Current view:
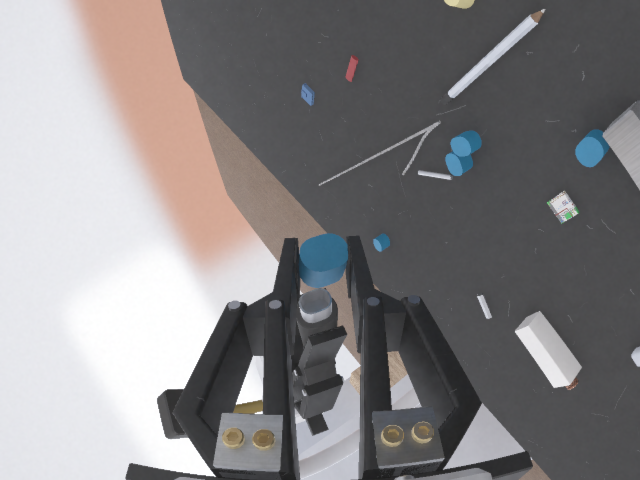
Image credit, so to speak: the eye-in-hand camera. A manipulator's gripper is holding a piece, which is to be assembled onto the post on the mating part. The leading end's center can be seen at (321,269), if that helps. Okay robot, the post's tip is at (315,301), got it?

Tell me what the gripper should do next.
Tilt the piece's back end 6 degrees to the left and 2 degrees further from the camera, pivoting on its leading end. Move the piece 4.4 mm to the left and 8.0 mm nearer to the camera. Then guide it straight on.
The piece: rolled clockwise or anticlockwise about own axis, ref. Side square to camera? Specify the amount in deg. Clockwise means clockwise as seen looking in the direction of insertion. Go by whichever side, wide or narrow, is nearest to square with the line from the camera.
Anticlockwise, 32 degrees
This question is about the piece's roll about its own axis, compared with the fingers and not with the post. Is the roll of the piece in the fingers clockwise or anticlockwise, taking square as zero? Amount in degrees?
Anticlockwise, 21 degrees
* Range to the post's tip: 18.5 cm
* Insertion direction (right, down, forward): [0.03, 0.56, 0.83]
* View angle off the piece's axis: 28 degrees
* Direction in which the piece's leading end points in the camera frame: [-0.08, 0.53, 0.84]
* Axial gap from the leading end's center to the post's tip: 18.8 mm
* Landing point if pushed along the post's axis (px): (322,286)
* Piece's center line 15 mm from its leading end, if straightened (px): (320,253)
